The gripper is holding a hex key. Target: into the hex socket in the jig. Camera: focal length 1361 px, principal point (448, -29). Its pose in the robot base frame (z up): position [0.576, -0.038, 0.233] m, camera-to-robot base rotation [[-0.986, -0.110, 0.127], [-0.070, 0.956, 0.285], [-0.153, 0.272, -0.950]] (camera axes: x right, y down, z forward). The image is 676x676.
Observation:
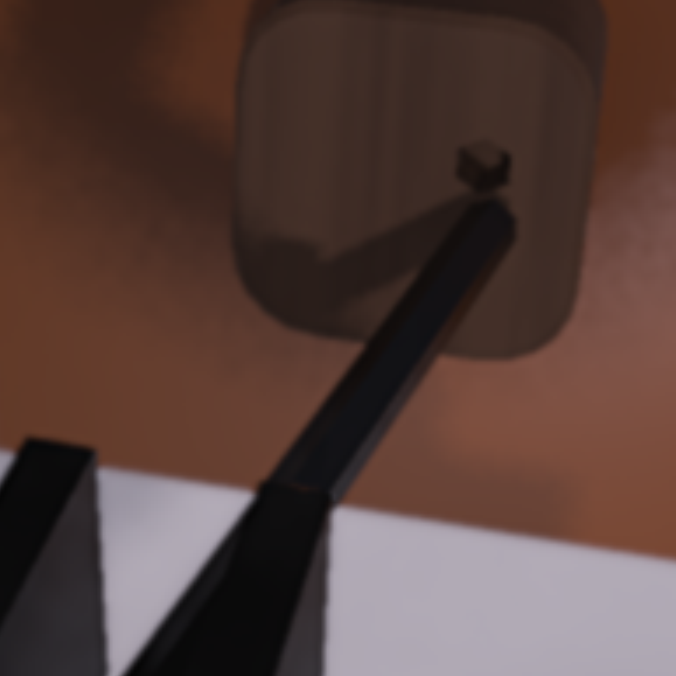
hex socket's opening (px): (483, 166)
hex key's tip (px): (494, 219)
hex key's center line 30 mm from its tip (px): (288, 512)
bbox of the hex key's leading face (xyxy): [470, 196, 518, 242]
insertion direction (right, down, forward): [0.15, -0.27, 0.95]
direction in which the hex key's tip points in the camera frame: [0.43, -0.42, 0.80]
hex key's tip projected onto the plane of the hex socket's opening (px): (498, 203)
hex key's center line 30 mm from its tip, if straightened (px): (428, 462)
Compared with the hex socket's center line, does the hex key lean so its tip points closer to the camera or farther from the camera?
closer
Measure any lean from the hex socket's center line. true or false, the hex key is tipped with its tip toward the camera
true
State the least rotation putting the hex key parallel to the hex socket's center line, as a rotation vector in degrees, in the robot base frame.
[12, -16, 0]
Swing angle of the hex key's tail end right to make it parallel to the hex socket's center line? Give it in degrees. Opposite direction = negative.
13
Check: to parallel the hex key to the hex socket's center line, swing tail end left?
no
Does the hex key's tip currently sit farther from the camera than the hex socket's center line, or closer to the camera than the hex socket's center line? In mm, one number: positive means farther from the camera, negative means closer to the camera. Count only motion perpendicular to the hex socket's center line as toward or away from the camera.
2.6
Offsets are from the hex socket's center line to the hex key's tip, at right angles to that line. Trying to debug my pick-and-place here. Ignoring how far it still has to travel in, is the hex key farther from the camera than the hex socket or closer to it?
Farther
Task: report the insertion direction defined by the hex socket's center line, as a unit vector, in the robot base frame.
[0.00, 0.00, -1.00]
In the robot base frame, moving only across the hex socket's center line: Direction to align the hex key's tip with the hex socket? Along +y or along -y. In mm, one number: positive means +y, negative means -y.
-3.0
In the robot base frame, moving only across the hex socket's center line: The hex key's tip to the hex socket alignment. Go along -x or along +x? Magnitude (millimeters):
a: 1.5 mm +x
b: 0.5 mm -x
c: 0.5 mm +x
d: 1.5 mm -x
a
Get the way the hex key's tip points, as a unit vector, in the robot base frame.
[-0.27, -0.21, -0.94]
